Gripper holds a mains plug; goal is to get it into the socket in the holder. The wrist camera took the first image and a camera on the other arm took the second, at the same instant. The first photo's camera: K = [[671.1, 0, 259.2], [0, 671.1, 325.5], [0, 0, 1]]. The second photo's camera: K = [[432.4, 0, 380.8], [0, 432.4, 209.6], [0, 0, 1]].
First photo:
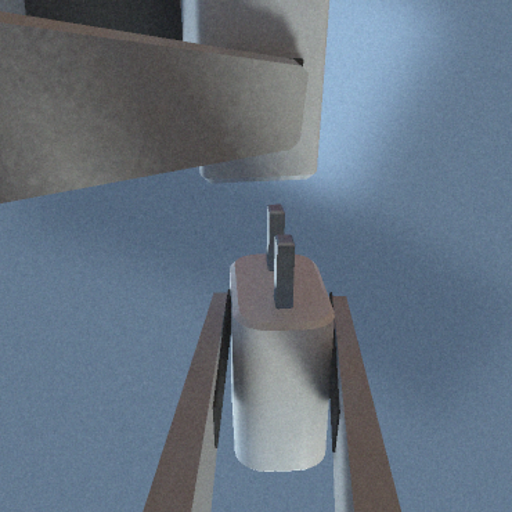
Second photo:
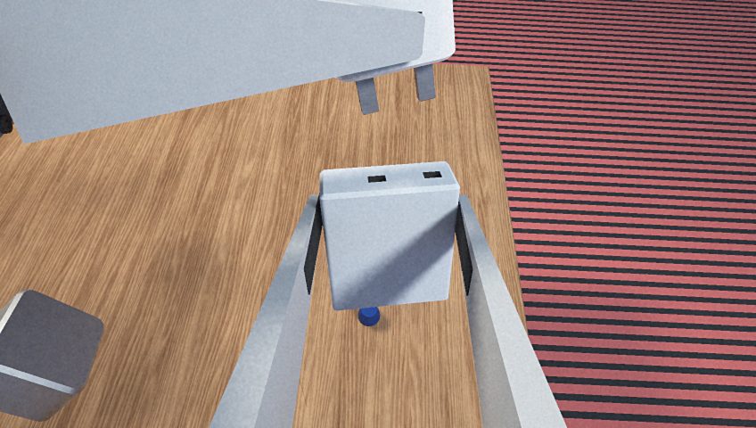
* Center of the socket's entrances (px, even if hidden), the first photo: (233, 119)
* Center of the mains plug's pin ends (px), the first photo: (280, 222)
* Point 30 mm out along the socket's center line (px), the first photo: (234, 240)
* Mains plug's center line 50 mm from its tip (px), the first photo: (276, 394)
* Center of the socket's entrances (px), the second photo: (404, 176)
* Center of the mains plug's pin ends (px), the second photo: (398, 105)
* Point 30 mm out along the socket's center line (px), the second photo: (406, 103)
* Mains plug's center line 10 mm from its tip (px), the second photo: (394, 79)
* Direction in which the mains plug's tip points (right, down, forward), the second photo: [0.16, 0.79, 0.60]
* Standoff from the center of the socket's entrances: 25 mm
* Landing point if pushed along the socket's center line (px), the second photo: (398, 163)
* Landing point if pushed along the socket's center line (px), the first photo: (284, 119)
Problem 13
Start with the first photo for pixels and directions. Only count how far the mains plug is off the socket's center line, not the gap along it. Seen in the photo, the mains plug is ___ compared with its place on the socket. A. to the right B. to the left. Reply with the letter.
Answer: A
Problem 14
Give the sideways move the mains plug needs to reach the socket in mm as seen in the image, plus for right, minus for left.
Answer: -11 mm
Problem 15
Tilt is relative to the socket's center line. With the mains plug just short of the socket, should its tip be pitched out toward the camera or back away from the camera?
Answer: Out toward the camera
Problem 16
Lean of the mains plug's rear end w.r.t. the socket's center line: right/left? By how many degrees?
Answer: Right, 0.7 deg
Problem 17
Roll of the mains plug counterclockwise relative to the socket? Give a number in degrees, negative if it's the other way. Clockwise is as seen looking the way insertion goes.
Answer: 4.5
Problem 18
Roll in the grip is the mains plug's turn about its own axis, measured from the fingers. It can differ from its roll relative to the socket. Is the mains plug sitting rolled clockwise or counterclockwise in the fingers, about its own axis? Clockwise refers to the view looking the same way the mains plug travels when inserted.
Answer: Clockwise
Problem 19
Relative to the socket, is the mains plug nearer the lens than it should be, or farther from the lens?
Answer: Farther
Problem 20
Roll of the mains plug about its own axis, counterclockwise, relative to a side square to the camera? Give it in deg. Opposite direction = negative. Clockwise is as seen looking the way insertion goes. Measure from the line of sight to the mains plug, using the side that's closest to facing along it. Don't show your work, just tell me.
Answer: -5.9
